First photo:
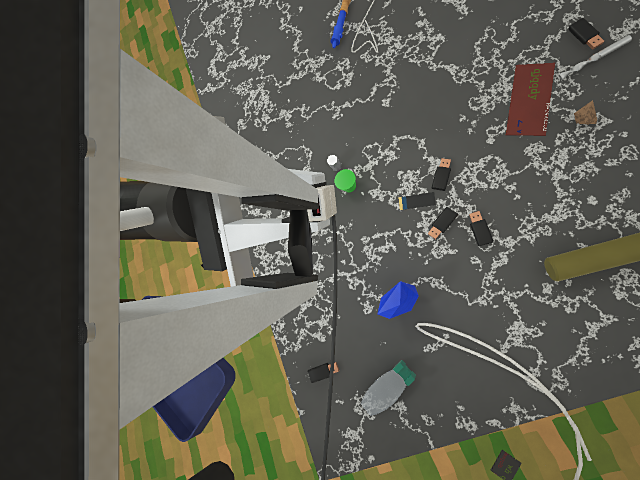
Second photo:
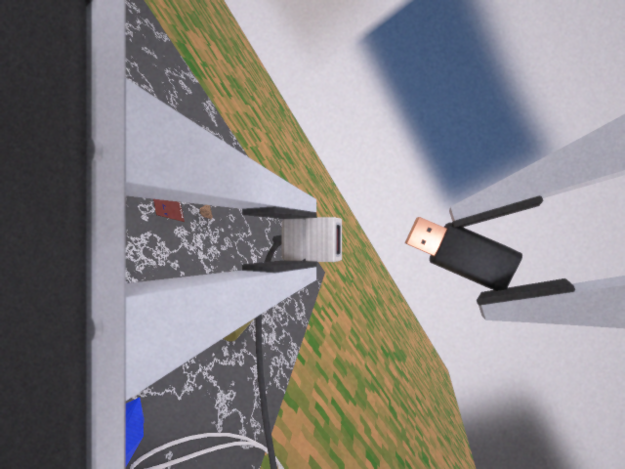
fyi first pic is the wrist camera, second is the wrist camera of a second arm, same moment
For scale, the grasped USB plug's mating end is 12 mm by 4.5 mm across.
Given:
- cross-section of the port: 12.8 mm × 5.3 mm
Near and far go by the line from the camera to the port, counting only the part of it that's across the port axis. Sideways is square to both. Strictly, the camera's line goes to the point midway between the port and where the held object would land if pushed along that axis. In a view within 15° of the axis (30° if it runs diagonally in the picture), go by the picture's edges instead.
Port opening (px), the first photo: (315, 205)
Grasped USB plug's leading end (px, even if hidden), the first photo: (301, 207)
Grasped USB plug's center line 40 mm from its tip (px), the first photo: (300, 259)
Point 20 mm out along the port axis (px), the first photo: (303, 211)
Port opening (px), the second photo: (338, 239)
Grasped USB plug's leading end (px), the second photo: (411, 230)
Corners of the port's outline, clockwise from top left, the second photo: (336, 224), (340, 225), (340, 254), (336, 254)
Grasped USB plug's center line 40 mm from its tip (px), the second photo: (505, 270)
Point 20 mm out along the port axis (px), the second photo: (384, 239)
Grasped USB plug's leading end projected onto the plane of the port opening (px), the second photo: (340, 230)
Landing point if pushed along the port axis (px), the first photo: (320, 198)
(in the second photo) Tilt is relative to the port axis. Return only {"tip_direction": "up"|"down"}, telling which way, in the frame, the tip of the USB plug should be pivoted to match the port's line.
{"tip_direction": "down"}
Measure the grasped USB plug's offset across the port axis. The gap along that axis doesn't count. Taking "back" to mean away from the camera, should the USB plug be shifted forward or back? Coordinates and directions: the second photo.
forward
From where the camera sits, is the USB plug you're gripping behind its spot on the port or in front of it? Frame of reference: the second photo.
Behind
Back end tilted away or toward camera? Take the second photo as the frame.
away
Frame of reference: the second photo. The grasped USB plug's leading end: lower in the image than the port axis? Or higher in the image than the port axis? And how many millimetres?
Higher, 4 mm
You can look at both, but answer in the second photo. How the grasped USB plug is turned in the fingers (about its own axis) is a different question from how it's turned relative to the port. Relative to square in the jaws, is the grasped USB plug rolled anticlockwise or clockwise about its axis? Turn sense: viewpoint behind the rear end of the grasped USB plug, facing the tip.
Anticlockwise
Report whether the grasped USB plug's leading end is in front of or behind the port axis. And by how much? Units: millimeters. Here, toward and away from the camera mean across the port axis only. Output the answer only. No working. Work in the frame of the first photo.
In front, 5 mm
